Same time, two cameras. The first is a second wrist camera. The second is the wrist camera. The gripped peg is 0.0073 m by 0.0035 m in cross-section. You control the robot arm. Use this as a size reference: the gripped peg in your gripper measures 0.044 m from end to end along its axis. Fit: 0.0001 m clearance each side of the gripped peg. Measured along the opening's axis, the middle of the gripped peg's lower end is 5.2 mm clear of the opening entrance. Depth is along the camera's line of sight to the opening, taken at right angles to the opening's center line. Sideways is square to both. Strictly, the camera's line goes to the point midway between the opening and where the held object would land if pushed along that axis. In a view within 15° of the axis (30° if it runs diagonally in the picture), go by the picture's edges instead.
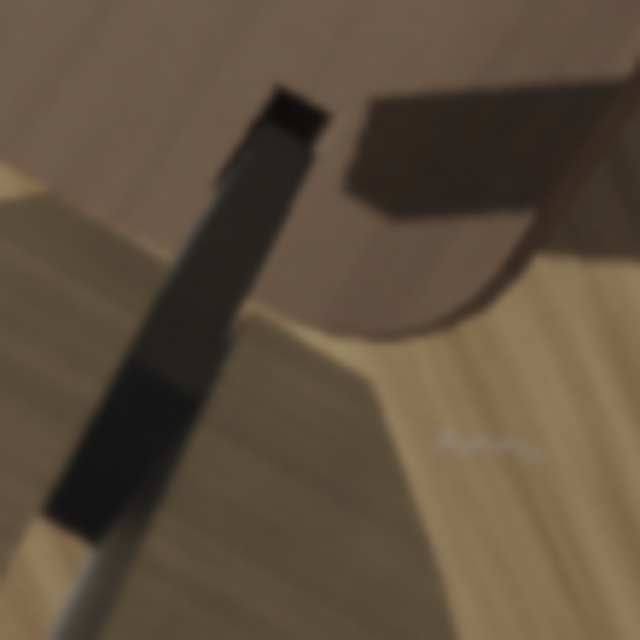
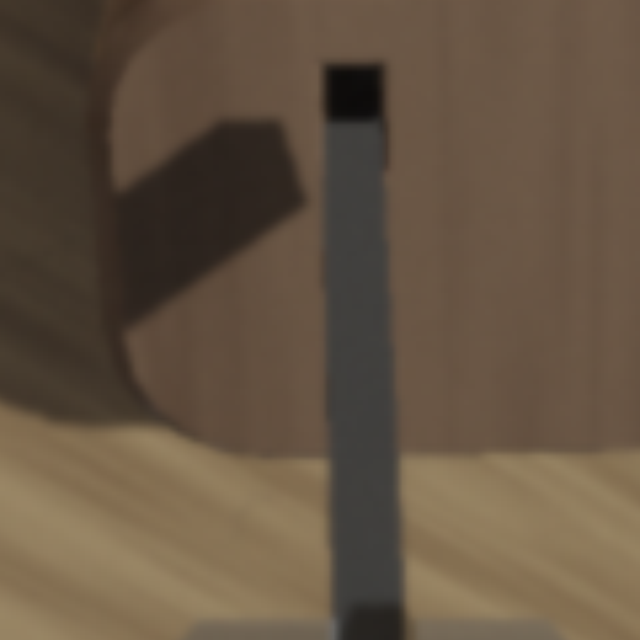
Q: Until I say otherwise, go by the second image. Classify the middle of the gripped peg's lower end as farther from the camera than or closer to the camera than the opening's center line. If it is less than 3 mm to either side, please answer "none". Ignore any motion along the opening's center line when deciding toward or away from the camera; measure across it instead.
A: none
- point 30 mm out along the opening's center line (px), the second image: x=347, y=439
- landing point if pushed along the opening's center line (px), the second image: x=352, y=120
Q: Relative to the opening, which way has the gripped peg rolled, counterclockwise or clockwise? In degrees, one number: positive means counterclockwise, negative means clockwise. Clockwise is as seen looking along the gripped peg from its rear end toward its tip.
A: -2
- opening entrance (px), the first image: x=276, y=152
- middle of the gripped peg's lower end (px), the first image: x=256, y=190
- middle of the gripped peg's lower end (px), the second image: x=351, y=166
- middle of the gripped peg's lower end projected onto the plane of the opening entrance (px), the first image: x=276, y=151
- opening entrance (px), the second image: x=352, y=119
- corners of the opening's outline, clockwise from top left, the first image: x=280, y=86, x=336, y=118, x=272, y=218, x=215, y=186
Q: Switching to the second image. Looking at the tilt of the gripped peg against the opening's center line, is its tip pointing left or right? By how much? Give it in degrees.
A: 2 degrees left
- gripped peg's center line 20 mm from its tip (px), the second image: x=361, y=444
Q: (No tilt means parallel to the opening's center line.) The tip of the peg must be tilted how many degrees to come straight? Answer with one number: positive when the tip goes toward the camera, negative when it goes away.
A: -13°
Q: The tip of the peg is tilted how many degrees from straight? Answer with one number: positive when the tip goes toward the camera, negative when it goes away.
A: +13°
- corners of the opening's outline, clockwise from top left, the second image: x=319, y=66, x=381, y=64, x=385, y=172, x=323, y=173
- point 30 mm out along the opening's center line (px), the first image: x=136, y=420
